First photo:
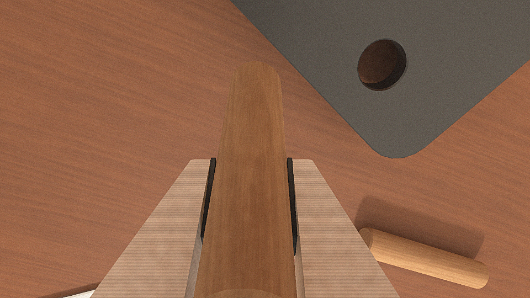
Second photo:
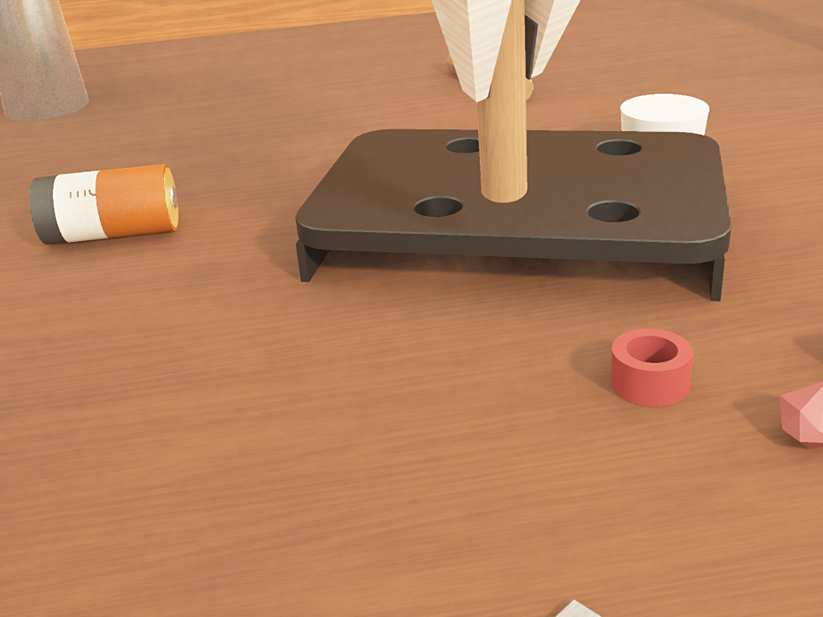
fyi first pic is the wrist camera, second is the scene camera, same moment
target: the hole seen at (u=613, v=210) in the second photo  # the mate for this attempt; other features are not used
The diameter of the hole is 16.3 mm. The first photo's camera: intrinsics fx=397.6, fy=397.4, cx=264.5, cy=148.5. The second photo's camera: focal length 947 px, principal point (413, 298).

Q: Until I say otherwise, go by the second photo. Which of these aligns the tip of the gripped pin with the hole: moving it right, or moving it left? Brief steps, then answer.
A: Tip at (504, 191), hole at (613, 210)
Gap along the axis ≈ 19.4 mm
Pushed straight in, it lands at (505, 249)
Its miss has a component of 107.3 px left
Scale that way ≈ 3.21 px/mm
Offset = 107.3 / 3.21 = 33.4 mm
Answer: Right

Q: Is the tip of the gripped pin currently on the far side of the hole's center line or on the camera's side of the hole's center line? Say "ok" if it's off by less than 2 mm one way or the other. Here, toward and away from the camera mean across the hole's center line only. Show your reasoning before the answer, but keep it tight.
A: The second photo: tip at (504, 191), hole at (613, 210)
The first photo: tip at (255, 84), hole at (383, 65)
Let g be the gap along the axis, d the offset away from the second photo's camera, and s the offset to the right in the second photo
s ≈ -33.5 mm
In the second photo it looks 5.2 mm out along the axis: 0.91 g + 0.41 d + 0.02 s = 5.2
In the first photo it looks 20.4 mm across the axis (down is positive): -0.98 d + 0.21 s = 20.4
Solving: g = 19.1 mm, d = -28.0 mm
Answer: Camera's side

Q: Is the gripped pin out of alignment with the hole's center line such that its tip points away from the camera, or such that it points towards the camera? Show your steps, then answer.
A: If it were straight, the gripped pin would be seen about 67° from end-on
It's seen about 55° from end-on
Its rear end leans 67 - 55 = 12° towards the camera, so its tip points away from the camera
Answer: Away

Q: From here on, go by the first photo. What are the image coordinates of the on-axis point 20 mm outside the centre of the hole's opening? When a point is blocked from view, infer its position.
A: (411, 82)

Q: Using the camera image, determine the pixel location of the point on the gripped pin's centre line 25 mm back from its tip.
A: (253, 134)

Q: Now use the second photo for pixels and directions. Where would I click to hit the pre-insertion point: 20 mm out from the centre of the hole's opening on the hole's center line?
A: (615, 153)

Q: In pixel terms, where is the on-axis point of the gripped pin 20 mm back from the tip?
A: (502, 132)

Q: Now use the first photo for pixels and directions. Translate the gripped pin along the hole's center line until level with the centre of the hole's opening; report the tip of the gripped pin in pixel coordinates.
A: (248, 66)
